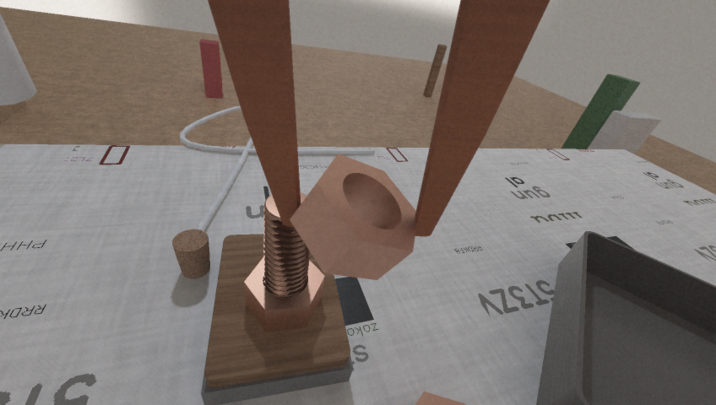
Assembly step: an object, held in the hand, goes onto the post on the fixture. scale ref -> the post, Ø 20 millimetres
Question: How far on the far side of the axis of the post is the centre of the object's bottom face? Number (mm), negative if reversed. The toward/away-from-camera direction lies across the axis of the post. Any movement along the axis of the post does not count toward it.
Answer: -21.9
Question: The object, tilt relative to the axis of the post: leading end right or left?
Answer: Left
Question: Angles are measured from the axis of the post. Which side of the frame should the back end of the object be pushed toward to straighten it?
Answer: Left
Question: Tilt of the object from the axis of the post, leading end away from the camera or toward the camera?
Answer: Away
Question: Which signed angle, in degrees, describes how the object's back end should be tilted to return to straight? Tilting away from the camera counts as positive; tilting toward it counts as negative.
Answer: +7.3°
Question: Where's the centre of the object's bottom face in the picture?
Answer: (342, 232)
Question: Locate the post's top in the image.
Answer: (290, 203)
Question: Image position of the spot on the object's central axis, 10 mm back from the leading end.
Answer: (360, 214)
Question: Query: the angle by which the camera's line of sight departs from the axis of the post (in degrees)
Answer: 52.6
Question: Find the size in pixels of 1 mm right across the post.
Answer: 2.6
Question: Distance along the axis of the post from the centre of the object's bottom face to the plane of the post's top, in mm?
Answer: 7.7 mm
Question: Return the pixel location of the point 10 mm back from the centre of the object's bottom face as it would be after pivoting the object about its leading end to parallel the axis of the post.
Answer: (347, 207)
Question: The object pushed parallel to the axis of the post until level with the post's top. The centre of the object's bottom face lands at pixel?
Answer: (339, 249)
